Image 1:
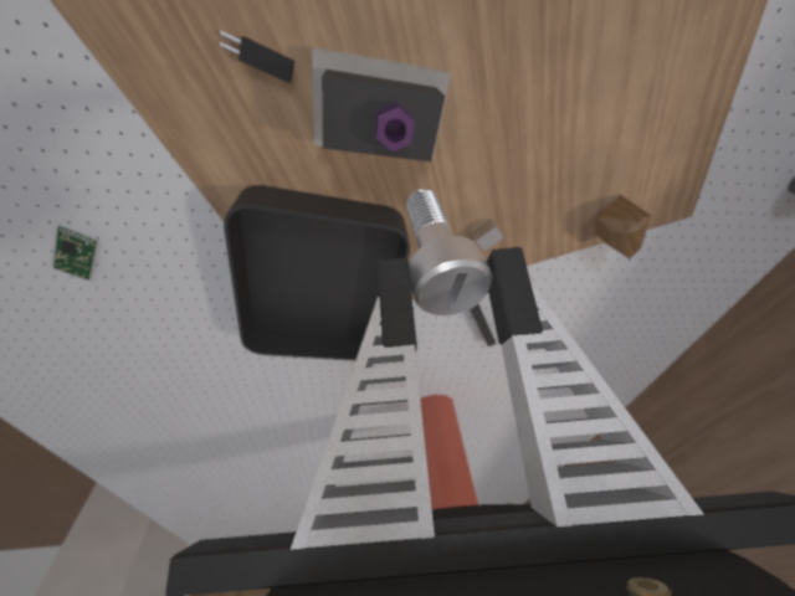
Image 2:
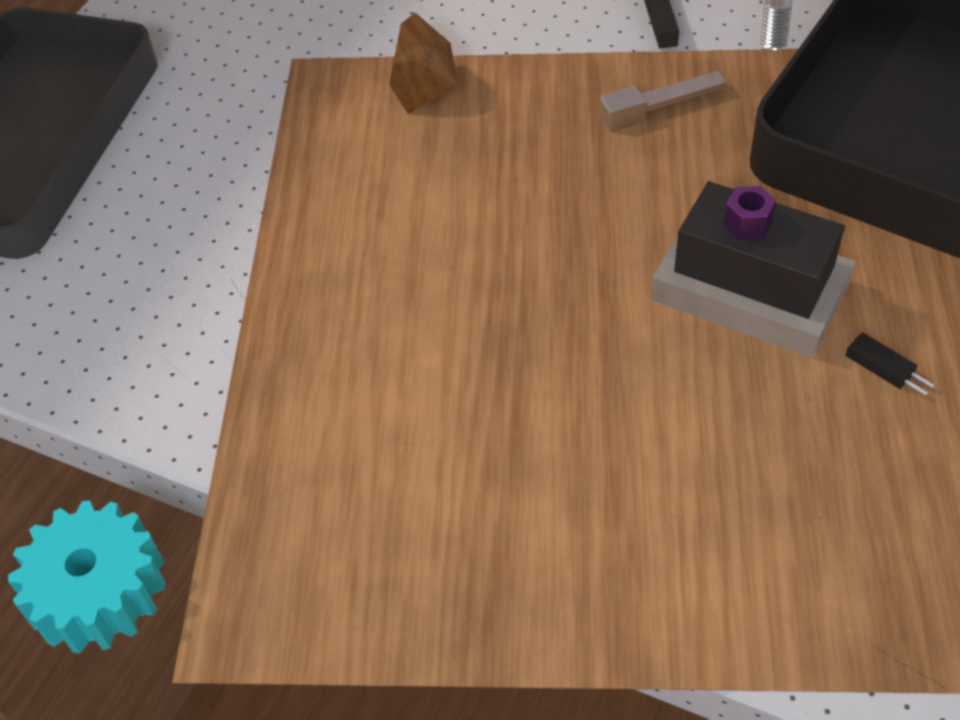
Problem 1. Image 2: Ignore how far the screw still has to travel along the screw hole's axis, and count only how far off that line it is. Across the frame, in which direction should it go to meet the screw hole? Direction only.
right

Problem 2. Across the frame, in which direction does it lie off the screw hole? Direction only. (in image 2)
left

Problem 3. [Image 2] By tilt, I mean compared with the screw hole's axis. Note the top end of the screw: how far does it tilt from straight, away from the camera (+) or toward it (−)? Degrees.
7°

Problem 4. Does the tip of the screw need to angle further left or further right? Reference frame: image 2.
Further left
